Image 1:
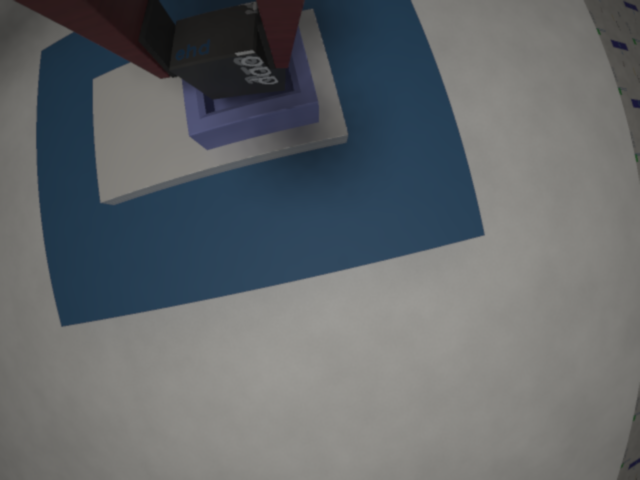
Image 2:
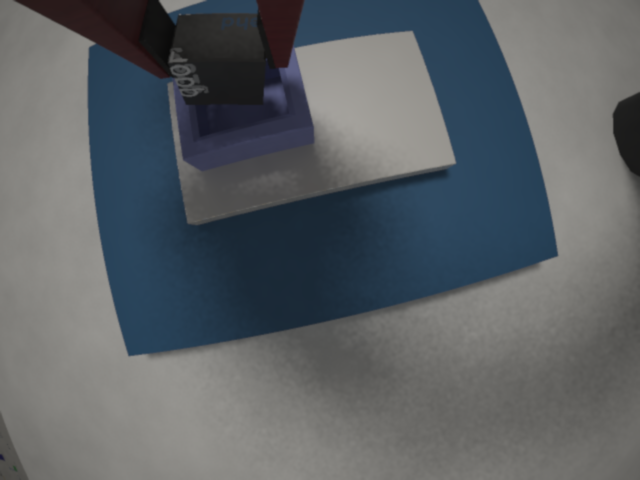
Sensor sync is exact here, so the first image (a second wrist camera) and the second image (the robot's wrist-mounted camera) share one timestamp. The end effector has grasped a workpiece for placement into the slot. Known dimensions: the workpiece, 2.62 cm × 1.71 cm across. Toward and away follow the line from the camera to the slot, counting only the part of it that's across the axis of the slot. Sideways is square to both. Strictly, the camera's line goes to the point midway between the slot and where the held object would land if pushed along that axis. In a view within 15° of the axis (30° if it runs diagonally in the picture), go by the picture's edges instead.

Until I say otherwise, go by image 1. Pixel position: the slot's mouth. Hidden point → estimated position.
(243, 71)

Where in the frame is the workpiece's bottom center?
(249, 72)

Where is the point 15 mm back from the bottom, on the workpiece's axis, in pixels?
(231, 54)

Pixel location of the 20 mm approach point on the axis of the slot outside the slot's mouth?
(229, 43)

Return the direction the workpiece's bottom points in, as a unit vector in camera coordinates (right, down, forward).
[0.18, -0.05, 0.98]

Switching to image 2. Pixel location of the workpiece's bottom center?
(226, 83)

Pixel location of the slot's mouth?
(236, 93)

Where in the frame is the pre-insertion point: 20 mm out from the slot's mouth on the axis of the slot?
(222, 67)

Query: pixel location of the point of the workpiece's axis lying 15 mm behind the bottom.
(223, 60)

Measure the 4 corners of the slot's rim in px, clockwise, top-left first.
(190, 78), (276, 55), (288, 111), (197, 135)

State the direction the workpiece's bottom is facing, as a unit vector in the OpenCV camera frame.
[-0.18, 0.05, 0.98]

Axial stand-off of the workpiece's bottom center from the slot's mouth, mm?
3.6 mm

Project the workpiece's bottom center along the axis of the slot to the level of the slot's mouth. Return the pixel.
(228, 87)

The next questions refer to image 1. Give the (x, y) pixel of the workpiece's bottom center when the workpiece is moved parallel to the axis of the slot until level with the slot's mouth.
(251, 77)

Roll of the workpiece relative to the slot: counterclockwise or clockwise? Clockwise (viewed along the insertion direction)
clockwise

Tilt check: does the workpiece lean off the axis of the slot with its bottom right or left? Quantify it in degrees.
right, 10 degrees

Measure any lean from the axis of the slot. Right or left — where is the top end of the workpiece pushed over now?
It is pushed over to the left.

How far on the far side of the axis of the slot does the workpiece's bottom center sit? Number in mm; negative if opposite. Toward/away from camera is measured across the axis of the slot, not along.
-3.6
